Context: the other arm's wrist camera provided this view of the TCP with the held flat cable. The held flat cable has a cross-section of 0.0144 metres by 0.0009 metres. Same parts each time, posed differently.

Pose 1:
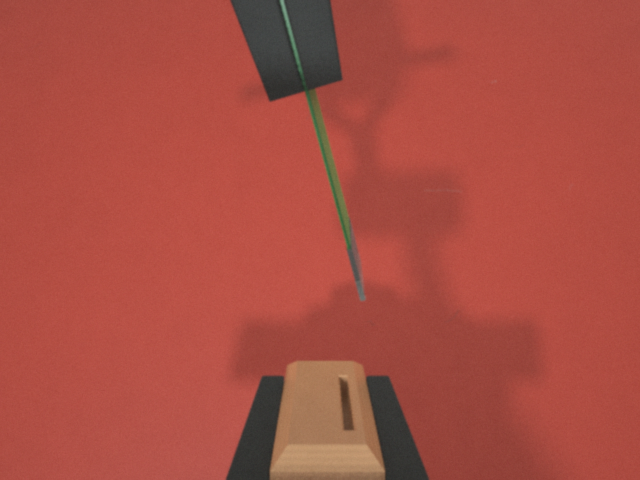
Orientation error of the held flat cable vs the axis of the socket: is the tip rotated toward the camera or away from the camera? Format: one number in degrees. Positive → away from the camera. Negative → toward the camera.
13

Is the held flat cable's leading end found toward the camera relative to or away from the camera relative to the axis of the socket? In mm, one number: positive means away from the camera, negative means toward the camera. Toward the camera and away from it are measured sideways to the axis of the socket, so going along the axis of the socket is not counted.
7.7
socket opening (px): (345, 399)
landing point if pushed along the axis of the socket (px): (358, 376)

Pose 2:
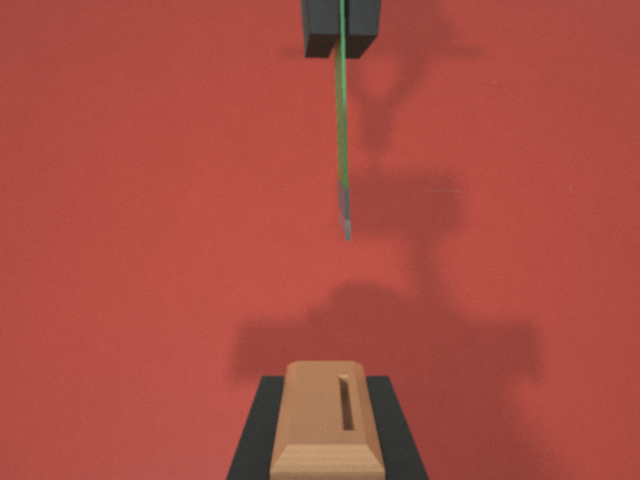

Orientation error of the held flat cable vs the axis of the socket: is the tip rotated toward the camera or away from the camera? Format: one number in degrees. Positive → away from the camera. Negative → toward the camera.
5

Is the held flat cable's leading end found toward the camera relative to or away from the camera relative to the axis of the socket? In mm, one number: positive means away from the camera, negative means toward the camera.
16.6
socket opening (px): (345, 399)
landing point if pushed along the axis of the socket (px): (342, 352)

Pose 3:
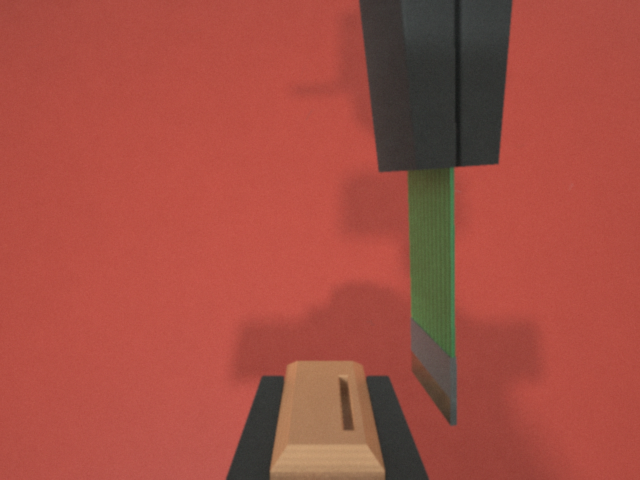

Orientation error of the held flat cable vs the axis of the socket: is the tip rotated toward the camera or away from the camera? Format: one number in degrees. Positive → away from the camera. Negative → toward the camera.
-1

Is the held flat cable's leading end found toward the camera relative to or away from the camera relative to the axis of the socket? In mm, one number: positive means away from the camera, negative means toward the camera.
-5.4
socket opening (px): (345, 399)
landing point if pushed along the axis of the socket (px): (429, 431)
